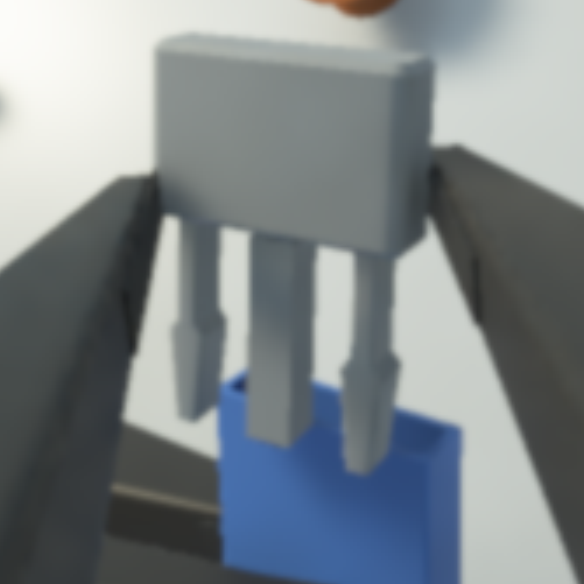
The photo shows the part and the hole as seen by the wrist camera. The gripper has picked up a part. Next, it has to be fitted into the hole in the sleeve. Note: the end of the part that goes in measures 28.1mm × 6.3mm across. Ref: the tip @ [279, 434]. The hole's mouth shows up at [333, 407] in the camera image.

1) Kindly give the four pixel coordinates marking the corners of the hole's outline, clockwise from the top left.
[225, 388], [257, 367], [450, 428], [422, 455]
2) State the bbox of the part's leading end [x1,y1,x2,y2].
[175, 397, 389, 476]
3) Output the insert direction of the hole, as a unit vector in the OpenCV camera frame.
[0.05, 0.97, 0.24]
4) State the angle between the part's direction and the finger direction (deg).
94.2
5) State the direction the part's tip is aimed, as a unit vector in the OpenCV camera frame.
[-0.01, 0.98, 0.21]
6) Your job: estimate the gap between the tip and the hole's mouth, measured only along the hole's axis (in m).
0.0008
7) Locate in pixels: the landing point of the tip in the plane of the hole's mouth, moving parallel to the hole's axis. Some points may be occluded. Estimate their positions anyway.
[279, 439]
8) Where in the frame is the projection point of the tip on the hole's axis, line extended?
[333, 402]
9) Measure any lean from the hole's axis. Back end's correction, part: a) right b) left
b
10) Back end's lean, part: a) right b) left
a
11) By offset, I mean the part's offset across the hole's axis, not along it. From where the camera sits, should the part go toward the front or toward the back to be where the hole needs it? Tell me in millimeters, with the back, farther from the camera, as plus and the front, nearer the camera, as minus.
+7.4 mm
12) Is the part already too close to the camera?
Yes
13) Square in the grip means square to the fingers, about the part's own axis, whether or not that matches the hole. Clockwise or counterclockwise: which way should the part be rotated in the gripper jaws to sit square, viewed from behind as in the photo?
Counterclockwise
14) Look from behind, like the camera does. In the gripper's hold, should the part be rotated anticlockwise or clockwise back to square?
It should be rotated anticlockwise by 28.5 degrees.
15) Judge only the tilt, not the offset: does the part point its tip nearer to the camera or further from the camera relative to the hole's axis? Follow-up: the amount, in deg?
2.2 degrees nearer
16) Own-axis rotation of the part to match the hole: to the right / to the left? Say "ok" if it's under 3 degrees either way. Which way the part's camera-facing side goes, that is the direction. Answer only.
Left
